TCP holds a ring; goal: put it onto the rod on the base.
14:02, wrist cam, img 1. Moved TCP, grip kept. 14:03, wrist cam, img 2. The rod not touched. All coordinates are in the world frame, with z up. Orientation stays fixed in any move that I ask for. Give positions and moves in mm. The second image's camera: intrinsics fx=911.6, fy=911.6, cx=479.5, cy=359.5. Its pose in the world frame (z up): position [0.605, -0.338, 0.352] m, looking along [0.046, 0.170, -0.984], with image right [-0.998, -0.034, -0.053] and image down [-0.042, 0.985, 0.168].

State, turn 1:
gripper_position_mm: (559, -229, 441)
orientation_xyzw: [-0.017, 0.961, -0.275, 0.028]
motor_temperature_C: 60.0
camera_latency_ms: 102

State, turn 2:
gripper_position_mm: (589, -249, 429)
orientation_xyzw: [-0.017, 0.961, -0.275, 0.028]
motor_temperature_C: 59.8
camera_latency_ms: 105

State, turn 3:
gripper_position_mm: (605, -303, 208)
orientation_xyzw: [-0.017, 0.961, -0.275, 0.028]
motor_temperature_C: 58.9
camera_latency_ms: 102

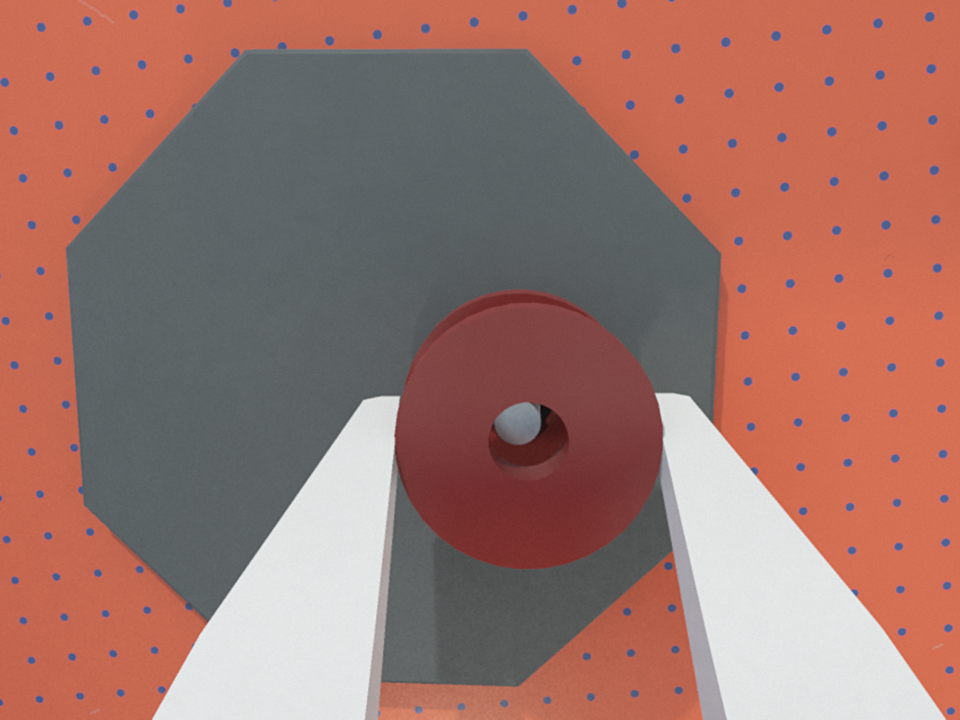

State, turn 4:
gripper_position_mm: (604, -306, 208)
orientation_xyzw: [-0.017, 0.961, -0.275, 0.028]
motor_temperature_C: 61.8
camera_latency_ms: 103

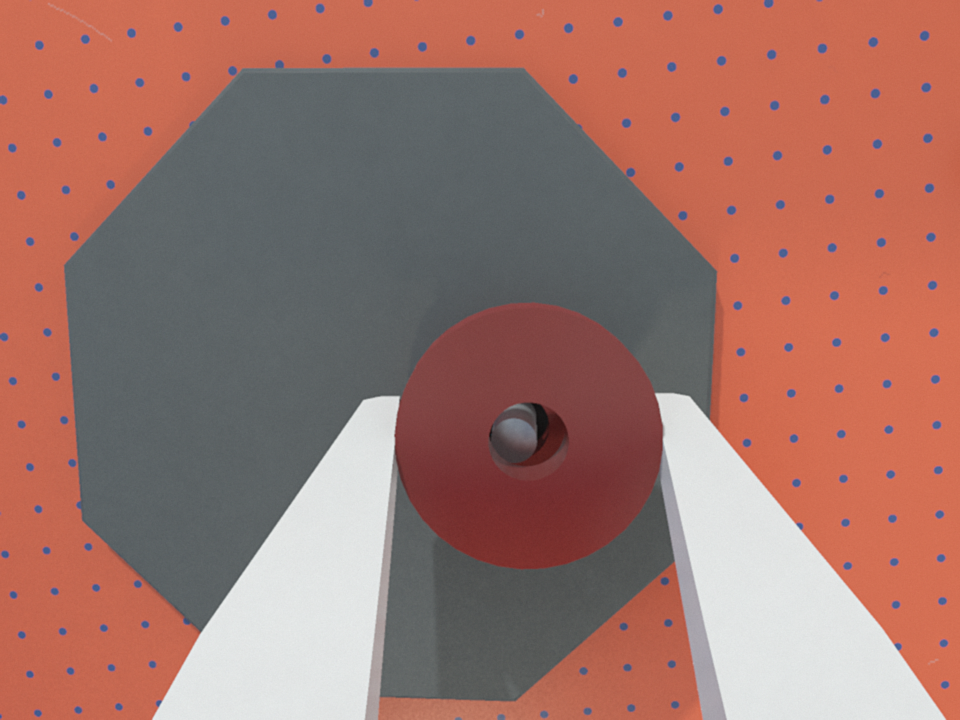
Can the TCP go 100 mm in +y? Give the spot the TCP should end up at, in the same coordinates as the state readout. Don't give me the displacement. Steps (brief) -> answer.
Now at (604, -306, 208)
Move by (0, 100, 0)
x: 604 + 0 = 604
y: -306 + 100 = -206
z: 208 + 0 = 208
=> (604, -206, 208)
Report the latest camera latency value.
103 ms
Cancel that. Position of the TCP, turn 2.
(589, -249, 429)
